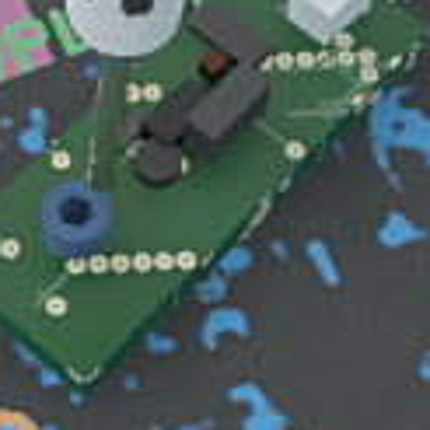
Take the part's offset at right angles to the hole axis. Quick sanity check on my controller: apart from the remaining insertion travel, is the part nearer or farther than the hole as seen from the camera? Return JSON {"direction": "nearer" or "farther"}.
{"direction": "farther"}

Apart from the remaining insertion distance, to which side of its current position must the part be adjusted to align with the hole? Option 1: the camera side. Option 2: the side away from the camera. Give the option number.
1

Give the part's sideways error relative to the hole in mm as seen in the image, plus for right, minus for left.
+2.8 mm

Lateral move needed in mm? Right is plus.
-2.8 mm

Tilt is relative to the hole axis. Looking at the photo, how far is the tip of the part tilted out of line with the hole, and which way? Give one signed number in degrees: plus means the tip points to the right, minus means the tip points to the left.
-4°

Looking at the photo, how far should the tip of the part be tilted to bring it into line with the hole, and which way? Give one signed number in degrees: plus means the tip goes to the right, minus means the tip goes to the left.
4°
